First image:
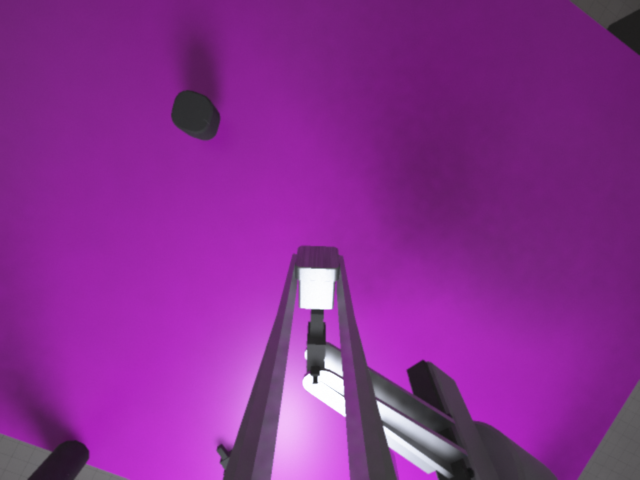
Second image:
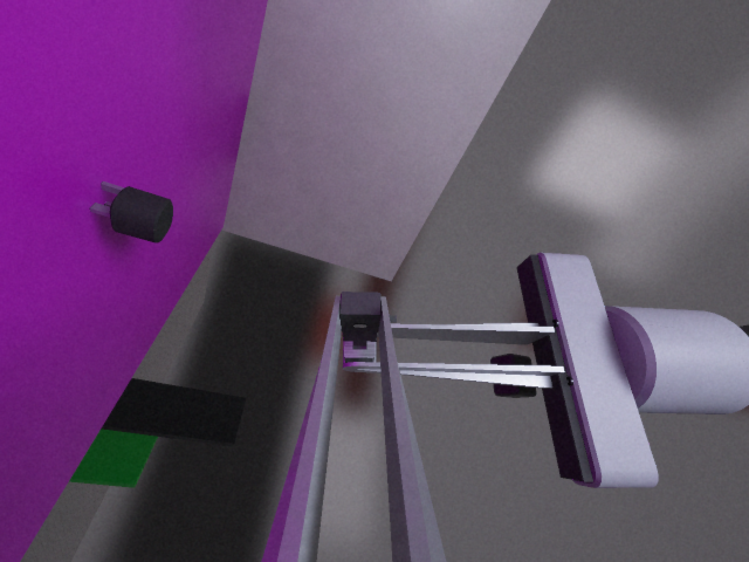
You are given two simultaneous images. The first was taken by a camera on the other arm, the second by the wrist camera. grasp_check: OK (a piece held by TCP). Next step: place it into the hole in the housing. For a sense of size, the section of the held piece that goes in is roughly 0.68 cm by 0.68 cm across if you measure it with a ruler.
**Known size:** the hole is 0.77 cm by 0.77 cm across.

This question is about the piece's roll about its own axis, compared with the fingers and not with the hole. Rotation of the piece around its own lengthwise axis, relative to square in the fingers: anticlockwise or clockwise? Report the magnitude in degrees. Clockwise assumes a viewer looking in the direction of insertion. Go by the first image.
0°

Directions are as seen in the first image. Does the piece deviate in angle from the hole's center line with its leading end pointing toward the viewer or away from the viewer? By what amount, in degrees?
0°

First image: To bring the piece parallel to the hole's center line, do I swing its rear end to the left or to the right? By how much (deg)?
0°
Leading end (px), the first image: (317, 309)
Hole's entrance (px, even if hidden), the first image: (316, 297)
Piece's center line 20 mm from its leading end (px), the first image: (316, 338)
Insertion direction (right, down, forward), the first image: [0.02, -0.89, -0.45]
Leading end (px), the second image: (359, 339)
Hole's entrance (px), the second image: (359, 342)
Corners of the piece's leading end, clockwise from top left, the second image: (353, 333), (366, 333), (366, 346), (353, 346)
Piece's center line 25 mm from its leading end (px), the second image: (360, 325)
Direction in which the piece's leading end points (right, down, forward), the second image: [-0.03, 0.45, 0.89]
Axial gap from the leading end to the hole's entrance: 8.2 mm
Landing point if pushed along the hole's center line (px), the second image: (359, 343)
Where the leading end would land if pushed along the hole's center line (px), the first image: (317, 297)

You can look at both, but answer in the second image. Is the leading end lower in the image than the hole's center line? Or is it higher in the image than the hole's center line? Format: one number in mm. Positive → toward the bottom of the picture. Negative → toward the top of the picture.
0.7
